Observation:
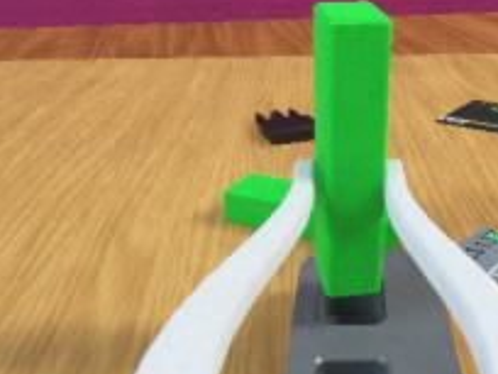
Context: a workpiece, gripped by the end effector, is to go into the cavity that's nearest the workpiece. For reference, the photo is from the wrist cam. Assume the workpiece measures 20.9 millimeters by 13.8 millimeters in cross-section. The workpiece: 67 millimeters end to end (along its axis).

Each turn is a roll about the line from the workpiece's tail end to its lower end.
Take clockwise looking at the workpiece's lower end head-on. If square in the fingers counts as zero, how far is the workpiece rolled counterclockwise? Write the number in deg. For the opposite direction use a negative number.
-11

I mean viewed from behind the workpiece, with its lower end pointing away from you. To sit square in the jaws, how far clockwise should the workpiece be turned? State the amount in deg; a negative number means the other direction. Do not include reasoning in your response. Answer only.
11

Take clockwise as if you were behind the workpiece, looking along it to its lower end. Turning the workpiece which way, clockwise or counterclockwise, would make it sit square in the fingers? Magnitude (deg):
clockwise, 11 deg

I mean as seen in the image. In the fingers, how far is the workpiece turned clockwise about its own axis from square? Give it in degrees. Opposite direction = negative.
-11
